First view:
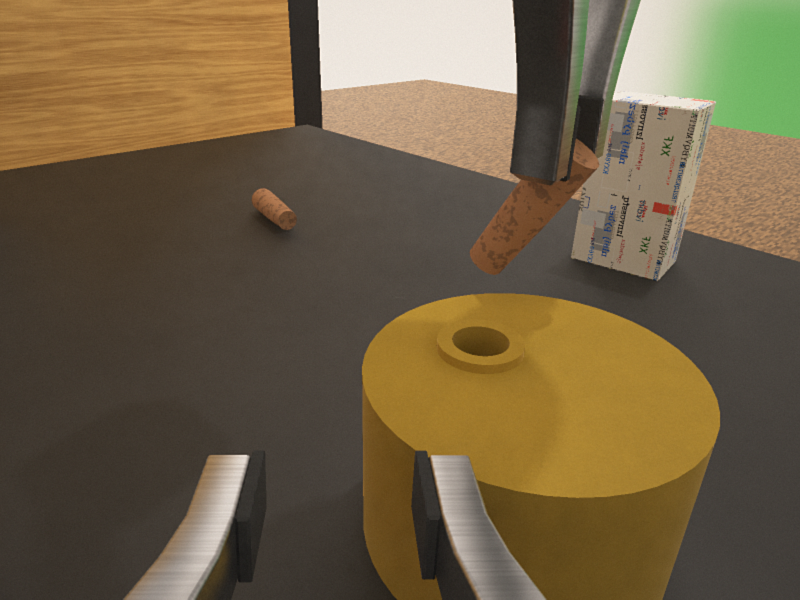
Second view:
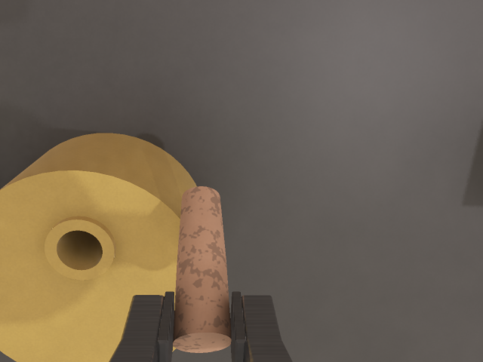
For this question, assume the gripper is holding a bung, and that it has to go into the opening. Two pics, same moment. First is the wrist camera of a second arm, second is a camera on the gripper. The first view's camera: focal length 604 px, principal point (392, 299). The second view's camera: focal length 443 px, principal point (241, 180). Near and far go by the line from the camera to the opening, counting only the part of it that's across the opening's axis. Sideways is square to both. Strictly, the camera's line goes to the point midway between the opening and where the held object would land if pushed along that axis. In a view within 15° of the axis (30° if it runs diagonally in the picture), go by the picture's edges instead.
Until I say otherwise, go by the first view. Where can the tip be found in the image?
(485, 260)
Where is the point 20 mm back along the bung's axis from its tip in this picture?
(522, 215)
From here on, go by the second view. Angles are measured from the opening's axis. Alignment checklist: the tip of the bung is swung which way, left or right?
left
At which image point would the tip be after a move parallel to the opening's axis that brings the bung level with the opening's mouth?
(201, 194)
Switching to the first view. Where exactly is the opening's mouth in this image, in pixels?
(480, 340)
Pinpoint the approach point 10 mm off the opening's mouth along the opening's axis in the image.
(484, 306)
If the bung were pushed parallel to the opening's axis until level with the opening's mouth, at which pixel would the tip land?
(484, 269)
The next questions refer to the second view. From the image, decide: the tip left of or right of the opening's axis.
Right
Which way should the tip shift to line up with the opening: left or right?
Left
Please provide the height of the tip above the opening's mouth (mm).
3.3
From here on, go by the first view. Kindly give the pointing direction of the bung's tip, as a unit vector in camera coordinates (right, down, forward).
[-0.45, 0.62, 0.64]
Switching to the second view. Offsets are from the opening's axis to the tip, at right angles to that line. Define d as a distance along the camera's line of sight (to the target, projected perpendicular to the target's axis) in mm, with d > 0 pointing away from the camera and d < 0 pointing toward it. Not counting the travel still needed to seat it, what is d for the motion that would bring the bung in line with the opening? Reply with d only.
32.1
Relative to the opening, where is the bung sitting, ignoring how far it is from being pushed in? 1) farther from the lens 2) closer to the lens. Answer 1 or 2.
2
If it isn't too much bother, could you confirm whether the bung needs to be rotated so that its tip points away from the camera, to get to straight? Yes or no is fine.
Yes
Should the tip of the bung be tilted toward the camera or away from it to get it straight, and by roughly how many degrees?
Away from the camera, 30°
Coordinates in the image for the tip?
(201, 198)
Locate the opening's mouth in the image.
(79, 250)
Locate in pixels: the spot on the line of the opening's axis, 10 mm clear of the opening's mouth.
(70, 266)
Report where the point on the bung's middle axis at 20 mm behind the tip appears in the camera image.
(201, 254)
